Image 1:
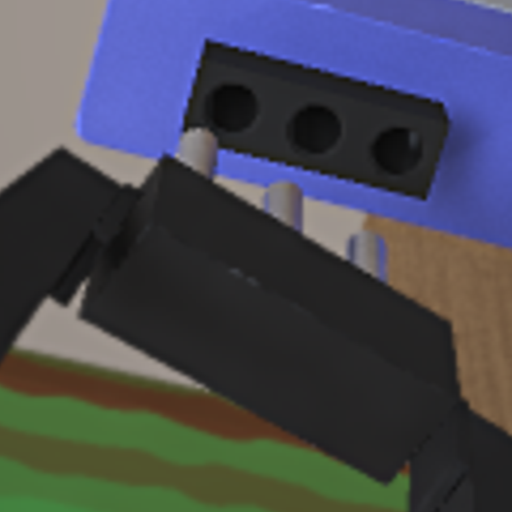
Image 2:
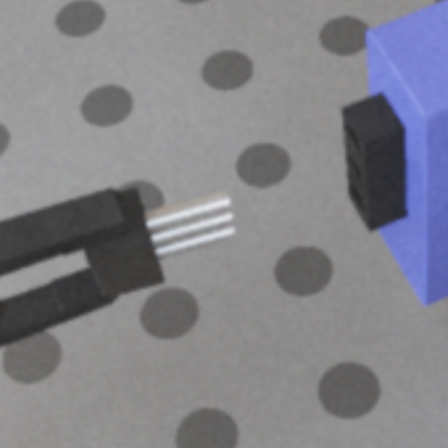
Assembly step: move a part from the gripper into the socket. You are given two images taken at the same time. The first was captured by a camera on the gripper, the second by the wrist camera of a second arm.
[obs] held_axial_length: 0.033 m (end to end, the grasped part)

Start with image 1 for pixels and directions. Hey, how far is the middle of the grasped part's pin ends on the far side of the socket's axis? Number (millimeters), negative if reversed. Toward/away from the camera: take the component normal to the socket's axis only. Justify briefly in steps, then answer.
Image 1: leading end at (283, 198), socket at (316, 131)
Image 2: leading end at (230, 214), socket at (355, 172)
Let g be the gap along the axis, d the offset away from image 1's camera, and s the offset to the right in image 1
s ≈ -4.6 mm
In image 1 it looks 7.6 mm out along the axis: 0.31 g + 0.95 d + 0.03 s = 7.6
In image 2 it looks 30.3 mm out along the axis: 0.97 g + 0.18 d + 0.14 s = 30.3
Solving: g = 32.3 mm, d = -2.4 mm
Final answer: -2.4
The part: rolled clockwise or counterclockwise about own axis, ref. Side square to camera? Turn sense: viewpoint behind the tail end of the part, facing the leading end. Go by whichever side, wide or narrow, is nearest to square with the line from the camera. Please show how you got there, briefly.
Across its leading end, its midline runs from (182, 137) to (380, 256)
Square to the camera, that would run from (162, 192) to (402, 203)
So it's rolled about 32° clockwise
Final answer: Clockwise
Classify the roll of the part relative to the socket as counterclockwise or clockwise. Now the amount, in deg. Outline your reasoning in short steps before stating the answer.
Across its leading end, its midline runs from (182, 137) to (380, 256)
Matched to the socket, that would run from (166, 169) to (397, 226)
So it's rolled about 19° clockwise
Final answer: 19 deg clockwise
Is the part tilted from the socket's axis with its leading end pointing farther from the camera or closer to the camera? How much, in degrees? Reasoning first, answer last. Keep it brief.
If it were straight, the part would be seen about 21° from end-on
It's seen about 29° from end-on
Its tail end leans 29 - 21 = 8° farther from the camera, so its leading end points closer to the camera
Final answer: 8 deg closer
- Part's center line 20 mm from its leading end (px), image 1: (278, 289)
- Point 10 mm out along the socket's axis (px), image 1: (318, 154)
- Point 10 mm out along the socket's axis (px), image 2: (317, 188)
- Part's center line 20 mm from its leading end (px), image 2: (146, 238)
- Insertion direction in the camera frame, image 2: [0.91, -0.37, 0.20]
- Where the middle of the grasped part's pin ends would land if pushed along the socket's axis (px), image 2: (356, 162)
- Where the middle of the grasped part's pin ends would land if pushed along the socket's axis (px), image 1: (282, 116)
